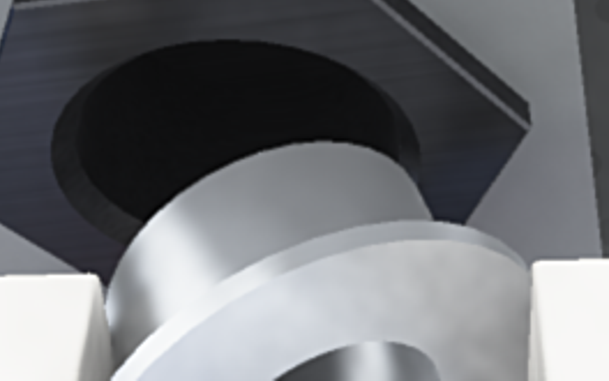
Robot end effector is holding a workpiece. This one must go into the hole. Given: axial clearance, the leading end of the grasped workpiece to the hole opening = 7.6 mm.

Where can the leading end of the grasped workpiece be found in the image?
(271, 271)
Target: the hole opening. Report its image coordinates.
(237, 165)
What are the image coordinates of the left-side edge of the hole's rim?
(71, 156)
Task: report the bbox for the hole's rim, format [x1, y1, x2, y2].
[71, 54, 401, 261]
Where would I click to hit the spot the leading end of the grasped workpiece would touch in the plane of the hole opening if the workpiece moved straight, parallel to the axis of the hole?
(275, 202)
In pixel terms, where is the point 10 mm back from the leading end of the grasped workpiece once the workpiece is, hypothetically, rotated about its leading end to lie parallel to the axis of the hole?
(264, 374)
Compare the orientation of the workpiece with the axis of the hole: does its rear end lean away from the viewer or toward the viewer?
Toward
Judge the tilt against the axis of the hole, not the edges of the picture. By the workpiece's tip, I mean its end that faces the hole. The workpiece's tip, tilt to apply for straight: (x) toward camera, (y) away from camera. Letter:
x
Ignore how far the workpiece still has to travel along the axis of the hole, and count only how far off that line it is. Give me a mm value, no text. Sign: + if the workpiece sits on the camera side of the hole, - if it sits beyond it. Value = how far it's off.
-6
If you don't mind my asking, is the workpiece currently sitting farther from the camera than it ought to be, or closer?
farther
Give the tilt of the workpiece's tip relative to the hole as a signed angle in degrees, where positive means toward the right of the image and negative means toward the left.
-19.9°
